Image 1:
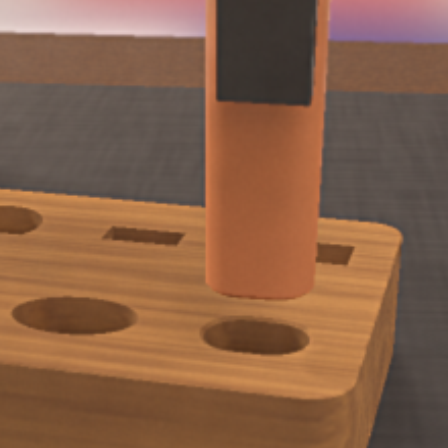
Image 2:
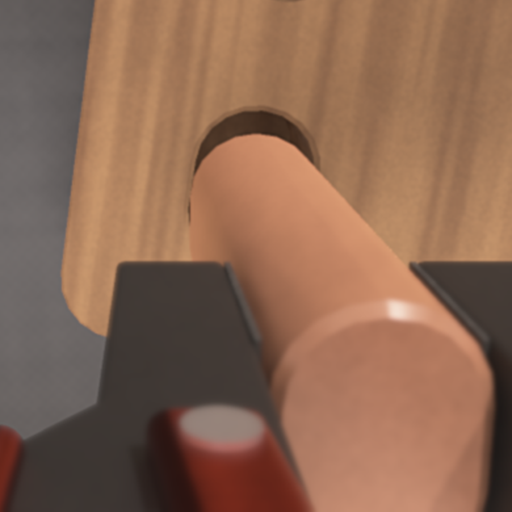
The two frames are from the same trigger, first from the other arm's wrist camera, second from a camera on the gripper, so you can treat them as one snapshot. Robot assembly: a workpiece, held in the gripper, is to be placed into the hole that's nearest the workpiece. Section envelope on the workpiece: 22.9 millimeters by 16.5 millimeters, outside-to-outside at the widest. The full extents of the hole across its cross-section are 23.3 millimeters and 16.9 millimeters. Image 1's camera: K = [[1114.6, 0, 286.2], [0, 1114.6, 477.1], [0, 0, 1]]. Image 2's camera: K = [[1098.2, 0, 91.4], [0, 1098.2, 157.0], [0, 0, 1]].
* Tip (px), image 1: (259, 285)
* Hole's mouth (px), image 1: (256, 334)
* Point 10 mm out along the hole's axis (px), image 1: (256, 291)
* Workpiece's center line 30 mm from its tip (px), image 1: (263, 142)
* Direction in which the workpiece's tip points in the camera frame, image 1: [-0.04, 0.85, 0.53]
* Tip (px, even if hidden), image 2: (252, 219)
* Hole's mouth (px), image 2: (251, 192)
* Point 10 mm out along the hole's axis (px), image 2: (261, 209)
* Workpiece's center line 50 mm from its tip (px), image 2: (335, 370)
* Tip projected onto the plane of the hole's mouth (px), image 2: (241, 198)
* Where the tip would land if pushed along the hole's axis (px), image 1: (259, 337)
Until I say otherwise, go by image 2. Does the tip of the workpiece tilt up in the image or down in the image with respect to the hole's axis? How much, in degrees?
Up, 1°
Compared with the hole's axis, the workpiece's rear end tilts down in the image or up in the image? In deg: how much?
Down, 1°
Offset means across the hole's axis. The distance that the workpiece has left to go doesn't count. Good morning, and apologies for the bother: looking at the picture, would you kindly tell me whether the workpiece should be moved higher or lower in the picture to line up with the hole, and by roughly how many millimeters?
Higher, by 0.8 mm
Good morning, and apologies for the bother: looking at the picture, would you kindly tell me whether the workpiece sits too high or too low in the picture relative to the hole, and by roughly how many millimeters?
Too low, by 0.8 mm
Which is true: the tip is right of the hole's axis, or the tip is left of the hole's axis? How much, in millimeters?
Left, 1.4 mm
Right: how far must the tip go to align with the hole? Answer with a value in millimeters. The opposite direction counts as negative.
1.4
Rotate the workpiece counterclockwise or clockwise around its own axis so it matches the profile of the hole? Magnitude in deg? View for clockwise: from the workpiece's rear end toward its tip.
Clockwise, 7°
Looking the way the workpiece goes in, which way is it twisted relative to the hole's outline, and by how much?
Counterclockwise, 7°
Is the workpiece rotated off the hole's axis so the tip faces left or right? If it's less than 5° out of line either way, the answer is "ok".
ok
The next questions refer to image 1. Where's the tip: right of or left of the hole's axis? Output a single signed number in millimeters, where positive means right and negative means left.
0.7
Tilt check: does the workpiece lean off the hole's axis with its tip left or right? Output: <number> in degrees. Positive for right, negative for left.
-1
